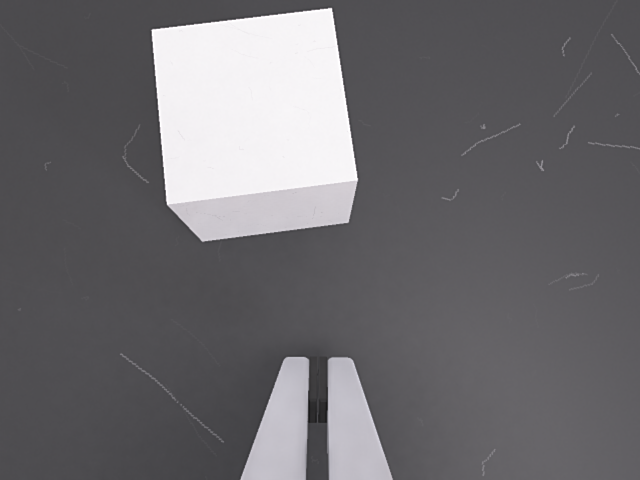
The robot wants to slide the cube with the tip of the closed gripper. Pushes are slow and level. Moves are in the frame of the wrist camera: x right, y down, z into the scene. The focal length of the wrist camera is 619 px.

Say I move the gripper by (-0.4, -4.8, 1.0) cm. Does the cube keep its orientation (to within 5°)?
No

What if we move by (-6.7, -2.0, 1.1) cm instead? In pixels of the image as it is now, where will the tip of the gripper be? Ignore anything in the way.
(29, 271)

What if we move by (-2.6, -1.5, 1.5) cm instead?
(209, 293)

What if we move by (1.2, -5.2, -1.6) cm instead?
(383, 110)
